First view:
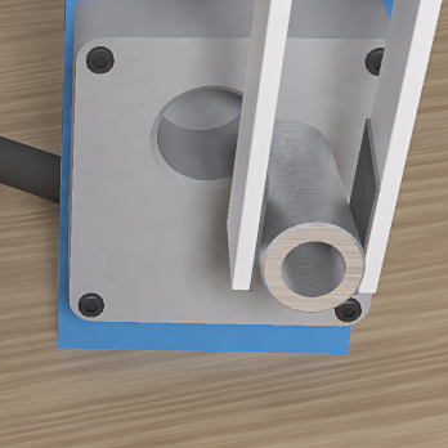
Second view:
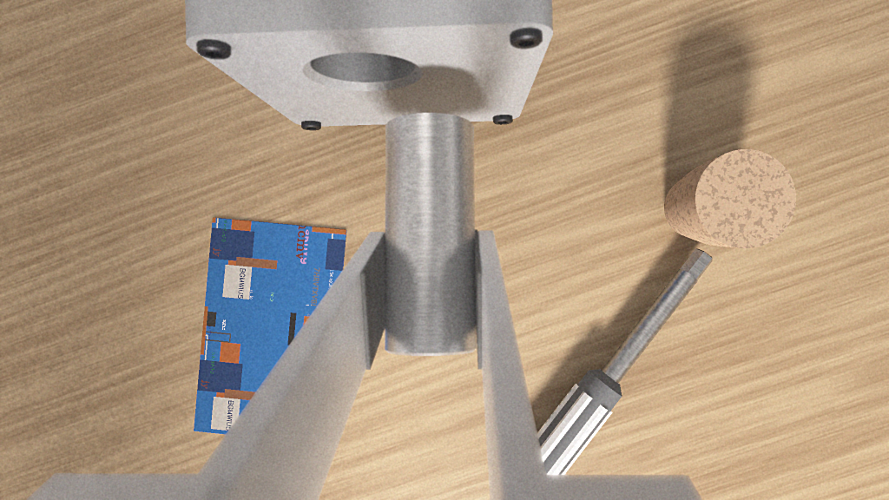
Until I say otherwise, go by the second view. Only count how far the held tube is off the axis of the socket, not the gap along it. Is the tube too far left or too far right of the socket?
right

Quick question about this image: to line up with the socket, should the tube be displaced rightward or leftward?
It should be displaced leftward.

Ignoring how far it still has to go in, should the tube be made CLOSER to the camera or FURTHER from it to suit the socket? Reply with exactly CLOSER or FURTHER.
FURTHER

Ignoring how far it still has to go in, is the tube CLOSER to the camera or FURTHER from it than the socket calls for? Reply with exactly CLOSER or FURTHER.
CLOSER

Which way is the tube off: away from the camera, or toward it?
toward

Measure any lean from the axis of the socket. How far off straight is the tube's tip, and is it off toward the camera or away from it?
5°, away from the camera
